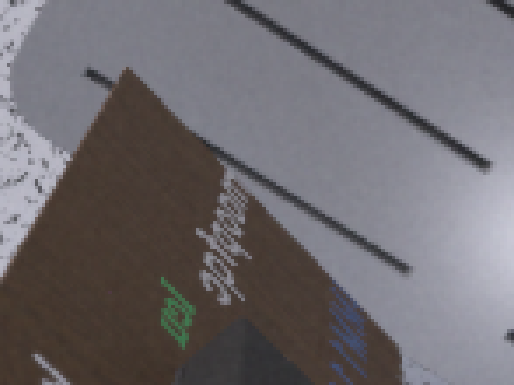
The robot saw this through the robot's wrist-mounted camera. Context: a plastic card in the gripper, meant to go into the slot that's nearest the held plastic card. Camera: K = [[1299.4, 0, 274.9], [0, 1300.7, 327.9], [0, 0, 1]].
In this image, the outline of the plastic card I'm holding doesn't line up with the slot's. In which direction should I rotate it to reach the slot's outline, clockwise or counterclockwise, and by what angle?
Counterclockwise, 14.7°.
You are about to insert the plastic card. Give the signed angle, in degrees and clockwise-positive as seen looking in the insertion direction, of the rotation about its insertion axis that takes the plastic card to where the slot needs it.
-14.7°
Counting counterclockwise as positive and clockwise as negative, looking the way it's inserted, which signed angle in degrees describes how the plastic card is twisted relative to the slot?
-14.7°
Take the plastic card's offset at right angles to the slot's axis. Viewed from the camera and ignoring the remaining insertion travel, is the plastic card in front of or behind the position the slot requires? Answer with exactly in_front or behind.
behind
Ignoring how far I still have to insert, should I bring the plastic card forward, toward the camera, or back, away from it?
I should bring it forward.
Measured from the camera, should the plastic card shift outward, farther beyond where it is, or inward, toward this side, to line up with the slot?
Inward
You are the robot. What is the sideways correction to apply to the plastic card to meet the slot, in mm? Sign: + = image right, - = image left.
-2.9 mm
